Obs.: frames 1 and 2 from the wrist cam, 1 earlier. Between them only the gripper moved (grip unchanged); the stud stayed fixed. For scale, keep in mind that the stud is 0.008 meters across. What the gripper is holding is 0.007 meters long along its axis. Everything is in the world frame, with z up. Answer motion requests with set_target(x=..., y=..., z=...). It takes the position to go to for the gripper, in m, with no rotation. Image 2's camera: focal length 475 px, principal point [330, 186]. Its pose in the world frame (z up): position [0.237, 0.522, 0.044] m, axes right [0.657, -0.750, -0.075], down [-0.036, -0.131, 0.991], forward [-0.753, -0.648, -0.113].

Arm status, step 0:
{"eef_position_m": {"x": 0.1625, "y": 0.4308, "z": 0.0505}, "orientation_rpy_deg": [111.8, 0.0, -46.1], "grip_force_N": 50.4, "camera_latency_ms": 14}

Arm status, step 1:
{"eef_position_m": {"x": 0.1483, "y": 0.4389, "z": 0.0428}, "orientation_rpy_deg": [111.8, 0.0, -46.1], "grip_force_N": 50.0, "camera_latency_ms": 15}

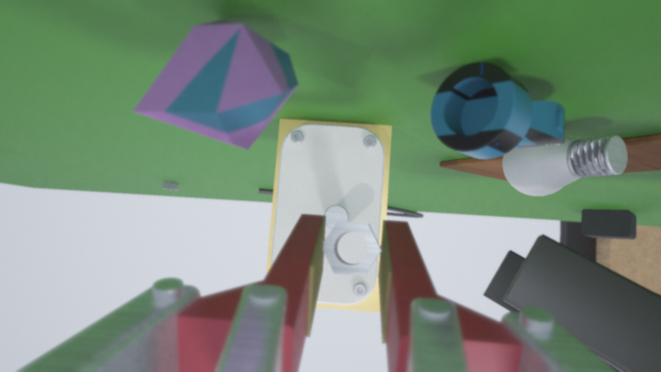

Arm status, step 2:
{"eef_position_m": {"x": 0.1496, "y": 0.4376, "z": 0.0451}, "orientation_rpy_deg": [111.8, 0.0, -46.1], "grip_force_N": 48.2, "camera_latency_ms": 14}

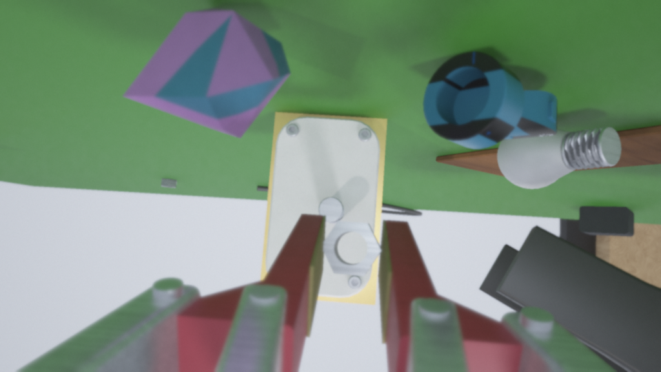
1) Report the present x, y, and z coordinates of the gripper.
{"x": 0.1496, "y": 0.4376, "z": 0.0451}
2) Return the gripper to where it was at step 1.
set_target(x=0.1483, y=0.4389, z=0.0428)
